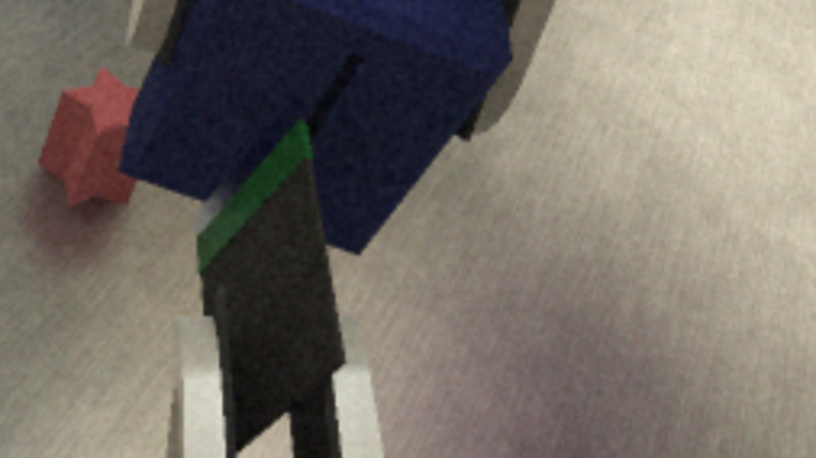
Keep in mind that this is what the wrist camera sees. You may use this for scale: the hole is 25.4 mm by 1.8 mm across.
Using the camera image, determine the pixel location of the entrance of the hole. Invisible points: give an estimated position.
[310, 129]
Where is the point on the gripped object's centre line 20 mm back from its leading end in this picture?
[260, 285]
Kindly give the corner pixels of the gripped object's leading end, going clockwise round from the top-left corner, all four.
[294, 96], [302, 99], [201, 217], [194, 215]
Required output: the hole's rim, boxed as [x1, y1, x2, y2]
[263, 54, 364, 195]
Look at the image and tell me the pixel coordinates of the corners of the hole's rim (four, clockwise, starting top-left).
[350, 54], [364, 59], [275, 195], [263, 191]
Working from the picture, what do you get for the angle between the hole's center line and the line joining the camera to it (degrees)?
41
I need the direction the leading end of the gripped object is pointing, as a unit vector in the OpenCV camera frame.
[-0.03, -0.77, 0.64]
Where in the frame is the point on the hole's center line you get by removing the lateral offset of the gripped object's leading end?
[310, 136]
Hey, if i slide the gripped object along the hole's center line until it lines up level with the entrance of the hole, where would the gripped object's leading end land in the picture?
[246, 154]
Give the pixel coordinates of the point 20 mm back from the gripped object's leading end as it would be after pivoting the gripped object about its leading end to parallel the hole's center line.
[232, 277]
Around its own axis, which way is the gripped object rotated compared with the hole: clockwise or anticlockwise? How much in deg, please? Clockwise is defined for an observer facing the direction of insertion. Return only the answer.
9 degrees clockwise
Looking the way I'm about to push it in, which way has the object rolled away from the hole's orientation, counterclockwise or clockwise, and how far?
Clockwise, 9°.
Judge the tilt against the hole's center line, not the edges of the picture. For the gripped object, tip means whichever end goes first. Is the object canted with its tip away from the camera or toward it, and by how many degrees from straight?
Tip toward the camera, 4°
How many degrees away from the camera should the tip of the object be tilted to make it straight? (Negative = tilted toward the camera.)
4°
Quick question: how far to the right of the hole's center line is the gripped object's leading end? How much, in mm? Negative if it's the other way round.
-8
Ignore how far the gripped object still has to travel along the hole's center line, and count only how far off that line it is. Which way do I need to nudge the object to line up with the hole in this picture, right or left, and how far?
Right, 8 mm
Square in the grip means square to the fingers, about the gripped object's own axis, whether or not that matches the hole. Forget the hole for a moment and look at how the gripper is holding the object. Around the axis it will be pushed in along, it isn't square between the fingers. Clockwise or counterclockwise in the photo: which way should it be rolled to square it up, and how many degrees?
counterclockwise, 27 degrees
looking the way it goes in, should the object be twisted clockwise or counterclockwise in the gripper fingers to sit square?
counterclockwise
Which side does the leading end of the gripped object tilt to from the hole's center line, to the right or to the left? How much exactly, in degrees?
10 degrees left
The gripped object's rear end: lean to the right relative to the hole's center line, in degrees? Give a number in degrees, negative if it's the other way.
10
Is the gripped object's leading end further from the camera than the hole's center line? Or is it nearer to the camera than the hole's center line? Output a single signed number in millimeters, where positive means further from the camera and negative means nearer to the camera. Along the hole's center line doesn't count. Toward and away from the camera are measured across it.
5
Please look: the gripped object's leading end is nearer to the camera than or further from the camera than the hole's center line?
Further
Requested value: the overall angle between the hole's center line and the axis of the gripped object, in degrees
10
